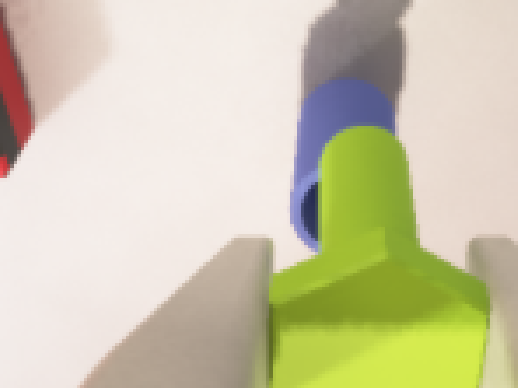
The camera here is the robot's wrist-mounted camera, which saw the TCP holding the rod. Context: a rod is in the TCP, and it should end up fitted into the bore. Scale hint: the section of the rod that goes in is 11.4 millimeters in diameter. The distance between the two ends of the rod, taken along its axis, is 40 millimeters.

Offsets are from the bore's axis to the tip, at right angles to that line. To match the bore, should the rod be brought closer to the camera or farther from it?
Farther
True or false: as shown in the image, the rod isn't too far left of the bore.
True
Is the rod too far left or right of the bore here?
right
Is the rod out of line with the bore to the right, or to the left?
right
